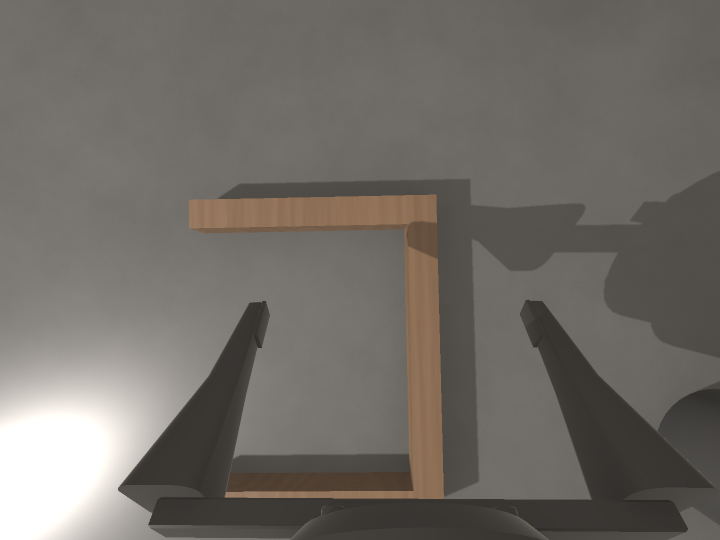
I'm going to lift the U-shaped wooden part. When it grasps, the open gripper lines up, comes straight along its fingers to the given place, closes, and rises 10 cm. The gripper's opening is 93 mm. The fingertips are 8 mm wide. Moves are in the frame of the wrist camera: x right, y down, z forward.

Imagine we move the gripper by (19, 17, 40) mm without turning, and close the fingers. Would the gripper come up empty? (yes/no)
yes
